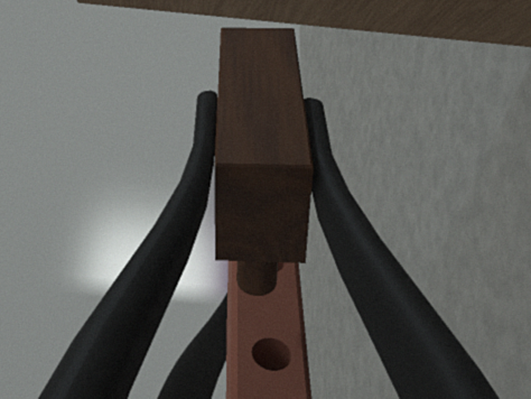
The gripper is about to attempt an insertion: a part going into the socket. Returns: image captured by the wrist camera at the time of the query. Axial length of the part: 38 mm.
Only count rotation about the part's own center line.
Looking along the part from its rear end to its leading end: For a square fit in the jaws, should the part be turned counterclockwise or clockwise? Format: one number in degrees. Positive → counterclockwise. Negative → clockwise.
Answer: 0
